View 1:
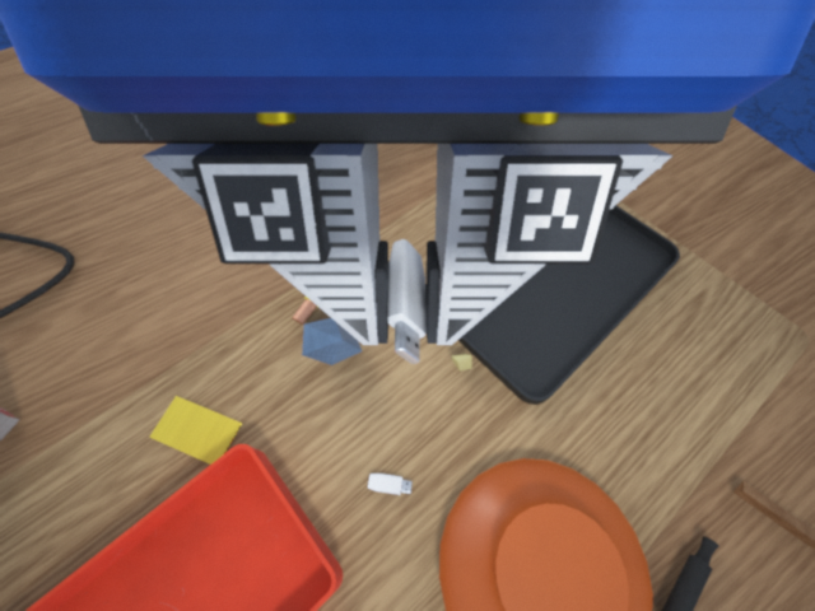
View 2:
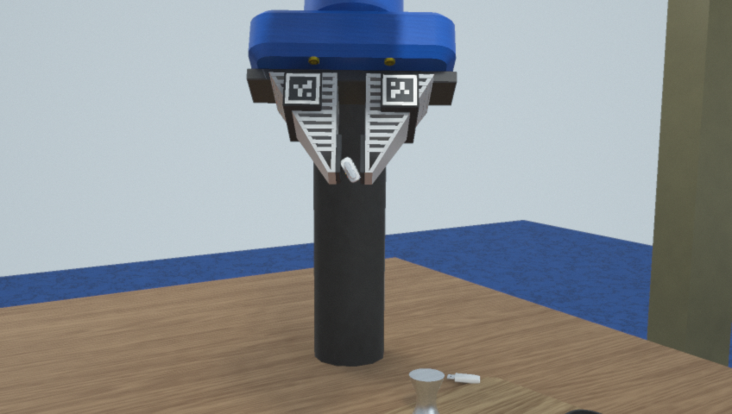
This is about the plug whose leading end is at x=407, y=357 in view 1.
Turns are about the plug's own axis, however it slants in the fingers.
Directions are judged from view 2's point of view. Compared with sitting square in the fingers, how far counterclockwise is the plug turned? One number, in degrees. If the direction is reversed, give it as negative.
30
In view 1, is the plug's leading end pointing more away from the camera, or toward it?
Toward
